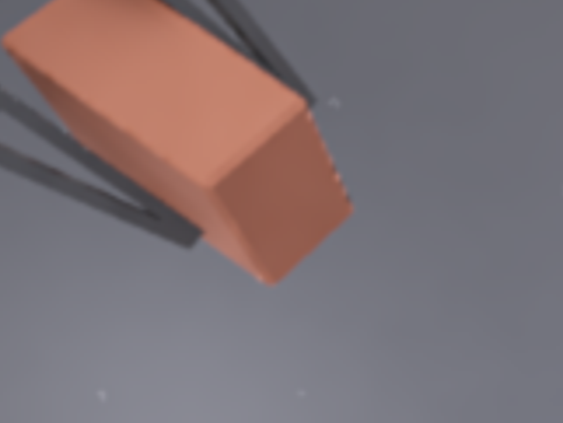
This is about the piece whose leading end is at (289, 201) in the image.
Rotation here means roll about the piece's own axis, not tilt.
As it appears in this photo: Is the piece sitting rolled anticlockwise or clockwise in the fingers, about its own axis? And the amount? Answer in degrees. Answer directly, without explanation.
clockwise, 13°

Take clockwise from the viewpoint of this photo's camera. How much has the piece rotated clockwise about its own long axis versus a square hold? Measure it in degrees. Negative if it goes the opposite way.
13
